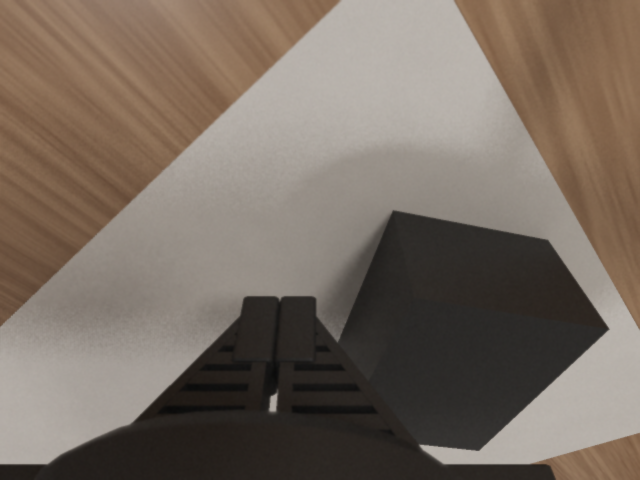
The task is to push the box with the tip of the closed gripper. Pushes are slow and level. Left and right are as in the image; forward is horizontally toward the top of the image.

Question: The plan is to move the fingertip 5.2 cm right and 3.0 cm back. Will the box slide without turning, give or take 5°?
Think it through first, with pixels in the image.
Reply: The push goes from [281, 314] to [438, 372].
In the image, it goes mostly right.
The center of mass is at [439, 341]. Projected to the push's height, it's at [449, 374].
The push's line passes through the center of mass.
Pushing right, through the center of mass, slides it with almost no turn.
Answer: Yes.

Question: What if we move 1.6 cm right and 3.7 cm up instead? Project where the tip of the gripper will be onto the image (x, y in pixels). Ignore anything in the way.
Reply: [342, 442]

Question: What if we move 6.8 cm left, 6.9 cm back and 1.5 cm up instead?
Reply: [108, 466]

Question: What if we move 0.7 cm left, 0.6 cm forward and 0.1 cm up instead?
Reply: [256, 303]

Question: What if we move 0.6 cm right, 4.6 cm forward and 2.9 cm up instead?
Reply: [289, 267]

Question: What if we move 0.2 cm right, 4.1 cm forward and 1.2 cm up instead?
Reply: [272, 227]
